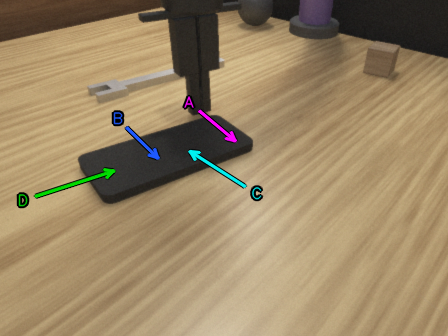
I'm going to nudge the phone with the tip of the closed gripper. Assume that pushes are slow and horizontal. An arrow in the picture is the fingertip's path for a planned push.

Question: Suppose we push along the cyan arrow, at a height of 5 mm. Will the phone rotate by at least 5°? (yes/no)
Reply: yes
